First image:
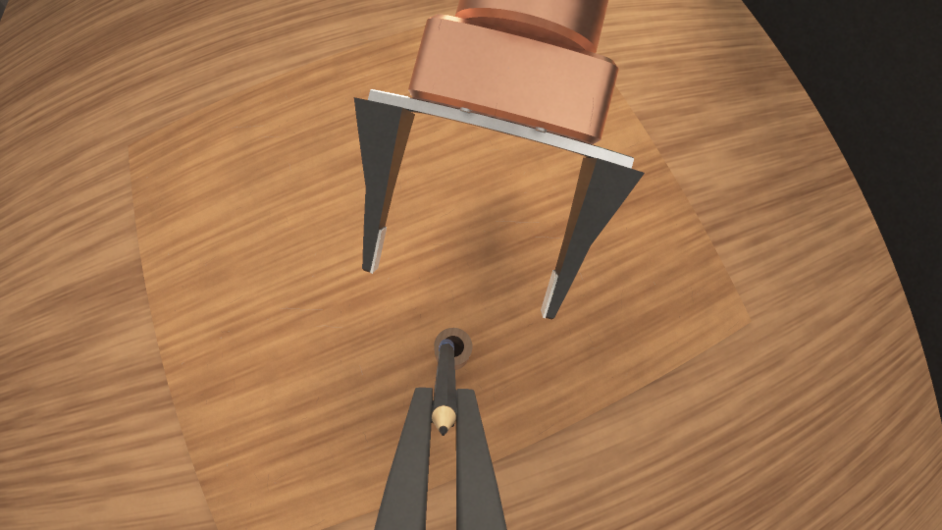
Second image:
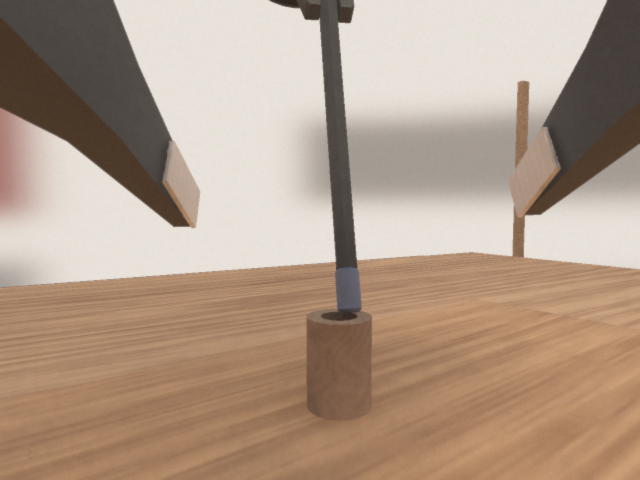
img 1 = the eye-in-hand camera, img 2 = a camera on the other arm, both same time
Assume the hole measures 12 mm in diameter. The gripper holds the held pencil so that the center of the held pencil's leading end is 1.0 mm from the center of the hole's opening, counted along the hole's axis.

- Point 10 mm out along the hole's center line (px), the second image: (339, 285)
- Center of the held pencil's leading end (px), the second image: (349, 312)
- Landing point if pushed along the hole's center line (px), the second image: (349, 315)
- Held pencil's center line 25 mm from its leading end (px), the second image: (344, 237)
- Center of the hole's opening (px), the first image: (453, 346)
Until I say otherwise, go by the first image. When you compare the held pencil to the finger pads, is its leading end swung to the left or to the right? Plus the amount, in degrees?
0°
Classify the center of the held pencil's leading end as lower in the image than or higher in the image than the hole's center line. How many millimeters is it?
0 mm
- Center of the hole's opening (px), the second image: (339, 316)
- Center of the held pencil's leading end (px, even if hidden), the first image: (446, 345)
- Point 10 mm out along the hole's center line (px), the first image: (453, 343)
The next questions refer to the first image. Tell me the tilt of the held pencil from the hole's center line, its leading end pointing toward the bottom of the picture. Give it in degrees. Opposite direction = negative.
-17
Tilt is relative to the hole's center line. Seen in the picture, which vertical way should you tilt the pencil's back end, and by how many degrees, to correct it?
Up, 17°
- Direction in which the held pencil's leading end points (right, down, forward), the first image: [-0.04, 0.00, 1.00]
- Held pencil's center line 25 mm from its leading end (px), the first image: (446, 354)
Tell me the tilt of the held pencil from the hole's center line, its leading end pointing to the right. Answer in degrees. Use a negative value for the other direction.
1
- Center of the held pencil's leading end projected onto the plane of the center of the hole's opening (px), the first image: (446, 346)
